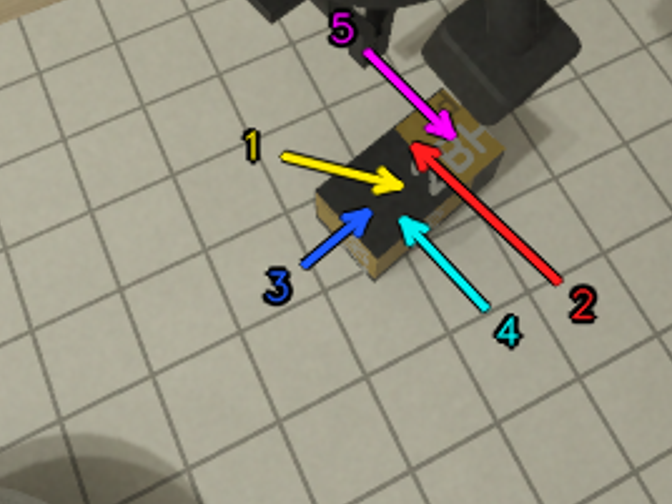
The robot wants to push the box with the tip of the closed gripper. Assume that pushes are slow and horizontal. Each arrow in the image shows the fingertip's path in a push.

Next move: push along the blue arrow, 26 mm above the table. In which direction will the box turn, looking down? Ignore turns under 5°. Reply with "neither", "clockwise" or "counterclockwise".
neither
